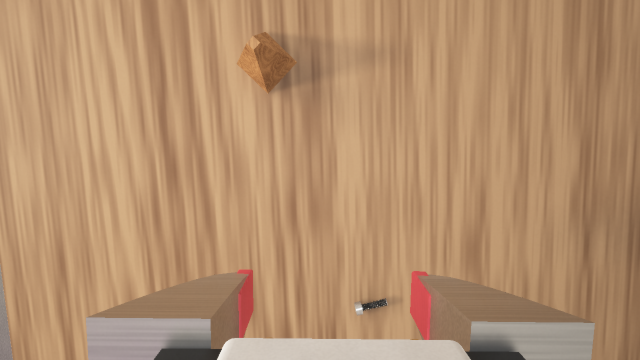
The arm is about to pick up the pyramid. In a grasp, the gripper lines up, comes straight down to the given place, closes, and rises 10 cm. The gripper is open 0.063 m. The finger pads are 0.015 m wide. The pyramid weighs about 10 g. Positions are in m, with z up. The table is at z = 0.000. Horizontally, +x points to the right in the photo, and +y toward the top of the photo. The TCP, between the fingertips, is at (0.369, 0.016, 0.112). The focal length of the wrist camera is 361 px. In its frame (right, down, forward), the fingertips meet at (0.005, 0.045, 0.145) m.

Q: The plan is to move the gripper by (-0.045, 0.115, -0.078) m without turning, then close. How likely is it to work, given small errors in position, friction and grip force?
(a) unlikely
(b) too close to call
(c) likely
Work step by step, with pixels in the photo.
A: Open fingertips: (195, 43) and (304, 45)
Their height above the table: 0.035 m
Way in: clear.
The fingers overlap it by 0.016 m from their tips.
Width at the pads: 0.017 m
Once gripped, the pads press on it about 20° from head-on.
Weight: about 10 g
Center of mass: (263, 58), 0.001 m horizontally from the middle of where it's gripped
The pads can hold that.
Answer: c

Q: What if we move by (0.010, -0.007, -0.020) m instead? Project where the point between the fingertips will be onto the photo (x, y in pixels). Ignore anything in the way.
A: (352, 287)

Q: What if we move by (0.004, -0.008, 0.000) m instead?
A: (341, 309)

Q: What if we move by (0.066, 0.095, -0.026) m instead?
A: (480, 62)

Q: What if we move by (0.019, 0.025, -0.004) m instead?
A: (377, 228)
